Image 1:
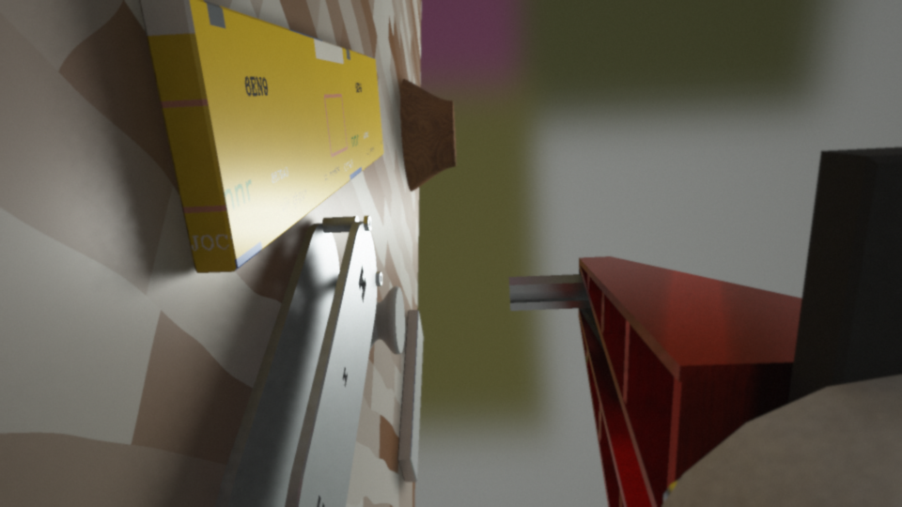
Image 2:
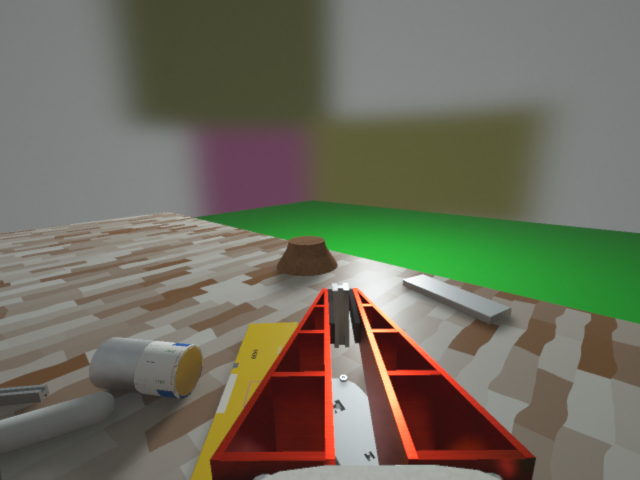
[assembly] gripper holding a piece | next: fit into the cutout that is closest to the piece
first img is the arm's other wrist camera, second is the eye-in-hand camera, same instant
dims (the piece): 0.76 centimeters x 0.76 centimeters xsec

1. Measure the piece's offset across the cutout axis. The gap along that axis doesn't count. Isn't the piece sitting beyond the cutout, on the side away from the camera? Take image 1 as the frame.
No
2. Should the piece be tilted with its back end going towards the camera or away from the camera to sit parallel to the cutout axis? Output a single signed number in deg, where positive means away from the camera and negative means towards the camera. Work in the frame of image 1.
4
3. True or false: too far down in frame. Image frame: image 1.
True
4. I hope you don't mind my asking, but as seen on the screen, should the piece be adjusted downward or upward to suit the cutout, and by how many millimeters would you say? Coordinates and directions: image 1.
Upward, 4.6 mm
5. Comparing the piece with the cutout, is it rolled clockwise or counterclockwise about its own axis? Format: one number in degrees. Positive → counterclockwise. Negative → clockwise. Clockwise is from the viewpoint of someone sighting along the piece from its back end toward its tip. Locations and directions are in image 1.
-26
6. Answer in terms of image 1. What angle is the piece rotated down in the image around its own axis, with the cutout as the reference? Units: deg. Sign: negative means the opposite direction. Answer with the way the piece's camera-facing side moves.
-26
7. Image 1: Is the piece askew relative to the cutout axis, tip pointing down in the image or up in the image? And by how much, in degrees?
0 degrees
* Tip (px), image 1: (509, 293)
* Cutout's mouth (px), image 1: (362, 283)
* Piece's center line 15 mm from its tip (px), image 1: (562, 291)
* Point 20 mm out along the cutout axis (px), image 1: (428, 281)
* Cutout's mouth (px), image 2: (335, 406)
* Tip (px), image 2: (341, 343)
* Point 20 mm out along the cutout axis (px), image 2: (335, 376)
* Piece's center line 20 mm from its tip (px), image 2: (340, 308)
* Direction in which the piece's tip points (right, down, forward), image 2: [0.04, 0.95, 0.30]
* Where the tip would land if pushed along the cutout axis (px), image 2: (341, 414)
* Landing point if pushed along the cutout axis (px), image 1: (360, 299)
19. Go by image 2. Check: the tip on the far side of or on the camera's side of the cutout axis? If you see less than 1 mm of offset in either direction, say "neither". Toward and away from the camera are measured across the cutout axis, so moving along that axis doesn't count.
Camera's side
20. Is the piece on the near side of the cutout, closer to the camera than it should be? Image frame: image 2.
Yes
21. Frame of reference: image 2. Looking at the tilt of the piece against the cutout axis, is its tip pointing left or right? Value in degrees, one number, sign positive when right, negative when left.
1
